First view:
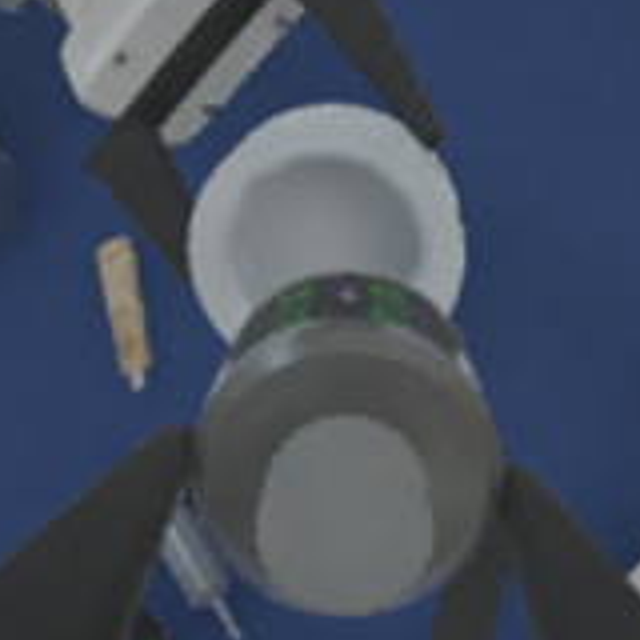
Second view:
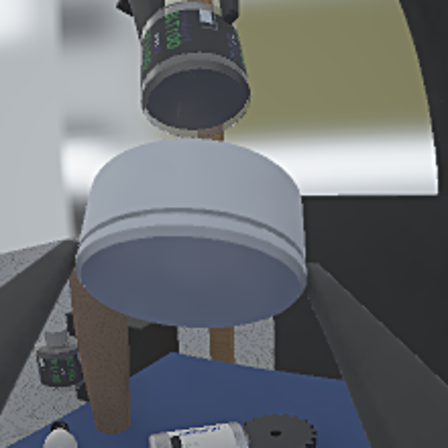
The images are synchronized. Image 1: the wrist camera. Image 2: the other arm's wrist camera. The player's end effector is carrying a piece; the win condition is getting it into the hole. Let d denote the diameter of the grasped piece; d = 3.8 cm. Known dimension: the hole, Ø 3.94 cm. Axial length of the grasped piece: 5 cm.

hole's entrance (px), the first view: (324, 257)
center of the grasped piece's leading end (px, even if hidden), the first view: (347, 384)
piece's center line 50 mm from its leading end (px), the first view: (344, 536)
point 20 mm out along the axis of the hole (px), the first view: (313, 289)
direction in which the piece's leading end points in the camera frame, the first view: [0.07, -0.29, 0.96]
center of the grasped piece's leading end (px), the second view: (196, 105)
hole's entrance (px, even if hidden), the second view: (195, 207)
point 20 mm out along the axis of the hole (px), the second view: (199, 149)
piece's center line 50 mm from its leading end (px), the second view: (187, 20)
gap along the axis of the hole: 0.0482 m
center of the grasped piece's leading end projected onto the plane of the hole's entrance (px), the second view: (187, 226)
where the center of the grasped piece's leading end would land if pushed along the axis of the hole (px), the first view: (366, 286)

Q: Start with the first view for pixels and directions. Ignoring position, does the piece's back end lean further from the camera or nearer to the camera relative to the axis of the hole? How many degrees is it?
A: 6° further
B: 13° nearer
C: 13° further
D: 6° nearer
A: D

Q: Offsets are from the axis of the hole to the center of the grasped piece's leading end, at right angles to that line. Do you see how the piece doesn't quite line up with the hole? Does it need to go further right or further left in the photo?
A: It needs to go further left.

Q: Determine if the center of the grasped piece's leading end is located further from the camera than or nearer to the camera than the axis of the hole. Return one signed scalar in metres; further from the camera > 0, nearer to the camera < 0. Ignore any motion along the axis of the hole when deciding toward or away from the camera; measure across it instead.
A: +0.0036

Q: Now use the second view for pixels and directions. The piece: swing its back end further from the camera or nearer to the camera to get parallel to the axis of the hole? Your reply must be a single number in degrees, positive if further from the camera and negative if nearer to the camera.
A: +1

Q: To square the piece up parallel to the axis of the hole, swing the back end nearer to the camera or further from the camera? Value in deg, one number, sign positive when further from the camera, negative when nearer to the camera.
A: +1
